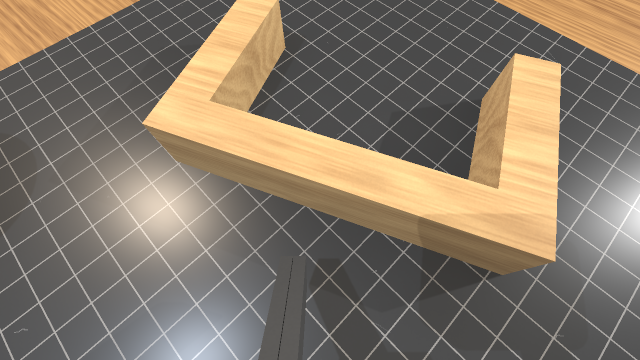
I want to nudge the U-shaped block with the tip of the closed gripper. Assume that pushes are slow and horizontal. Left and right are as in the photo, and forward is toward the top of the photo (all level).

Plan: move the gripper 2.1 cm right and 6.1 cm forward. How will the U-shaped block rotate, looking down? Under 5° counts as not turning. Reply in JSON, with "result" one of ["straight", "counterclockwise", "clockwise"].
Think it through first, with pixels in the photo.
The push goes from [294, 271] to [345, 129].
In the photo, it goes mostly up.
The center of mass is at [348, 138]. Projected to the push's height, it's at [350, 128].
The push's line passes through the center of mass.
Pushing up, through the center of mass, slides it with almost no turn.
Answer: {"result": "straight"}
